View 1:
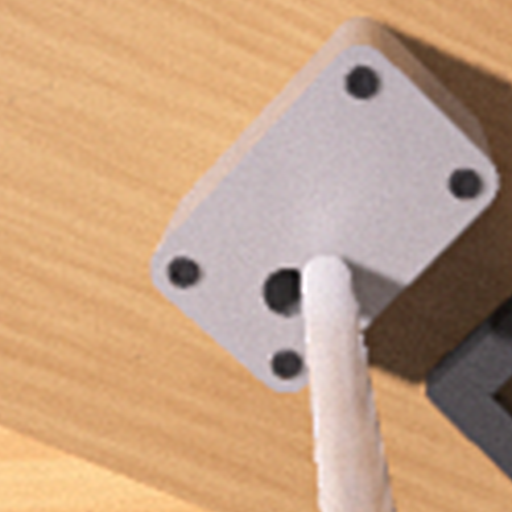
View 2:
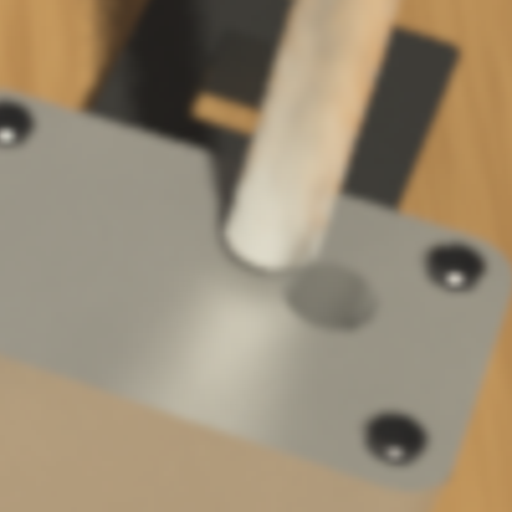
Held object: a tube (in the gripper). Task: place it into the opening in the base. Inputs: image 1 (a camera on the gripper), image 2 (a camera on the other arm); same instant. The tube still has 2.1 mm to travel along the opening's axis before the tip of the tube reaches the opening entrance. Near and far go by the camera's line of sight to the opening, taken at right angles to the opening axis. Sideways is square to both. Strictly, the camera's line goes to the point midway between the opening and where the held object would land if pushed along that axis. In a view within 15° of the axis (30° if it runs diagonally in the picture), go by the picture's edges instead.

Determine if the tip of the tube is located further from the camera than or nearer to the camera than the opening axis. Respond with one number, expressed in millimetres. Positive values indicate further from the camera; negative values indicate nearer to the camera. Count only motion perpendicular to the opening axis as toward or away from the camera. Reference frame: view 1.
-3.9
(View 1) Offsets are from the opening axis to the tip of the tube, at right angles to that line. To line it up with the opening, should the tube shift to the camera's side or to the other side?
the other side
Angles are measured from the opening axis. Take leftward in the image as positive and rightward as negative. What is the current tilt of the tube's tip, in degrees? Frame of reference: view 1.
4°
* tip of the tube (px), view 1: [326, 279]
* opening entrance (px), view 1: [287, 292]
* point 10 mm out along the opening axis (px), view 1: [284, 310]
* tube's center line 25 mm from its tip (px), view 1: [332, 325]
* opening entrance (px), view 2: [329, 296]
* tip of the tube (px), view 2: [272, 238]
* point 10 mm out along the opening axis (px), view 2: [359, 224]
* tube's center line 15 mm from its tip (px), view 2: [309, 120]
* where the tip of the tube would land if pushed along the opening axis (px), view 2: [266, 253]
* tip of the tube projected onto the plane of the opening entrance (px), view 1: [326, 276]
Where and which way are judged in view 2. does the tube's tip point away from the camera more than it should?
no
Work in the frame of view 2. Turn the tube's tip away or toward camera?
away
